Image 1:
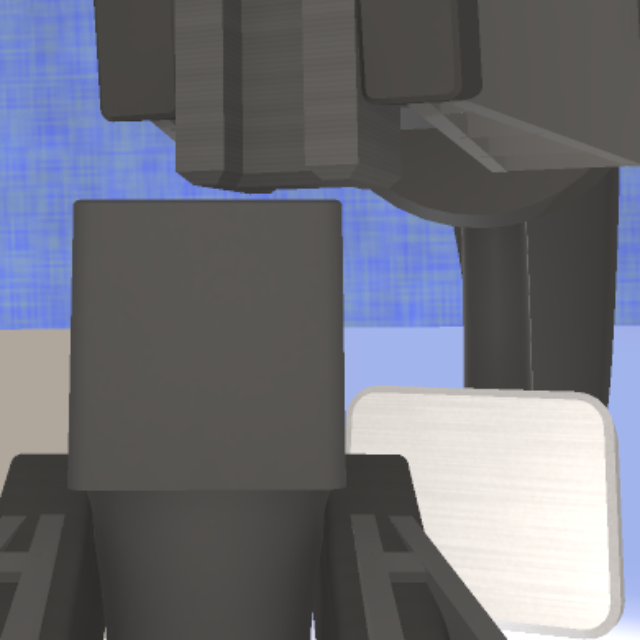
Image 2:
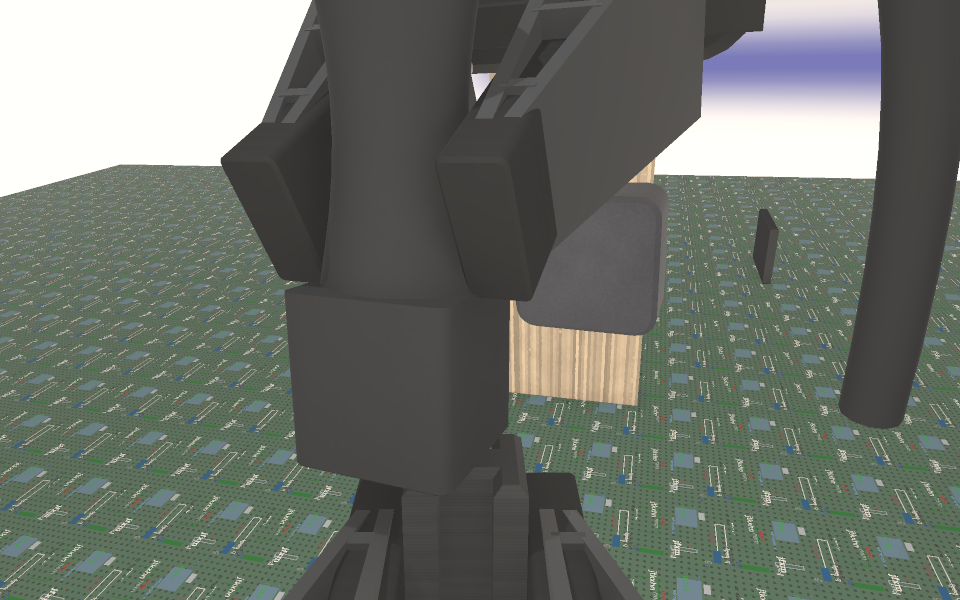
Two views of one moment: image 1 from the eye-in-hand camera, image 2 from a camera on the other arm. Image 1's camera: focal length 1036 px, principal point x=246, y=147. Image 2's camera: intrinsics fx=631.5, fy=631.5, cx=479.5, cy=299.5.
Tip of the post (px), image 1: x=294, y=187
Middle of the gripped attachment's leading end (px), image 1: x=210, y=209
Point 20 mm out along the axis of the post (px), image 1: x=298, y=400
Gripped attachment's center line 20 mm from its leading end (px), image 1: x=209, y=419
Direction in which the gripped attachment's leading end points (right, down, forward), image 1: [0.00, -0.99, 0.14]
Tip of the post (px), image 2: x=466, y=457
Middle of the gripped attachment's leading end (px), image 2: x=409, y=443
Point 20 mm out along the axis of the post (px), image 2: x=465, y=327
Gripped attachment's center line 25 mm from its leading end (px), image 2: x=404, y=276
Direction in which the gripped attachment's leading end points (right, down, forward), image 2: [0.00, 0.97, 0.24]
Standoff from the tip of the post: 1.9 mm
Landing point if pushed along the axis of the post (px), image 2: x=409, y=454
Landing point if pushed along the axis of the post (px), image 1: x=210, y=189
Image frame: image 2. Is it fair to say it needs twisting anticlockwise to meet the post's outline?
Yes
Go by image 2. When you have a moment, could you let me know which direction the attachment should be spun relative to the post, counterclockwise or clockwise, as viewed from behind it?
Counterclockwise
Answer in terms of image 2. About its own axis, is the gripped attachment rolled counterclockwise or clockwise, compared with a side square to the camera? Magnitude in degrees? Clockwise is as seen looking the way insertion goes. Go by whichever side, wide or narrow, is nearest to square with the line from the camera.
29 deg clockwise
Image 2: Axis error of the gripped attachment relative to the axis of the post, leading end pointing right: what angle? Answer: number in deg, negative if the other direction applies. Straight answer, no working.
0
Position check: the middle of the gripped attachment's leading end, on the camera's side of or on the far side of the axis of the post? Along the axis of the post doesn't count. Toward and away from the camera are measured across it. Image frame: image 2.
Far side
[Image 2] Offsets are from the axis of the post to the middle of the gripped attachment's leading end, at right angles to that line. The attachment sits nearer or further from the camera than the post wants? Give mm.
Further, 1.4 mm.
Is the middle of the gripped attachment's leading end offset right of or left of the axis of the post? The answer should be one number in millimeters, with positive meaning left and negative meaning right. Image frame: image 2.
8.3
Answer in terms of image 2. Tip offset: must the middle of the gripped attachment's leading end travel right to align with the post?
Yes
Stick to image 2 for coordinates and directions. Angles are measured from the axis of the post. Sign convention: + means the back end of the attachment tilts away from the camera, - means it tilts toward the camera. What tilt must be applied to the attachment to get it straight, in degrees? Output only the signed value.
-2
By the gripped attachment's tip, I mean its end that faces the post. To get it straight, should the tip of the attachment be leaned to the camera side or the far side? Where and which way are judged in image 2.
Lean it 2° to the far side.
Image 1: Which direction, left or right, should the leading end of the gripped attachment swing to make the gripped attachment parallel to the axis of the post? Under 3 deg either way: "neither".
neither
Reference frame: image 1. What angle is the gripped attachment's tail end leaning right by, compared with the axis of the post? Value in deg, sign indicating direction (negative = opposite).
-1
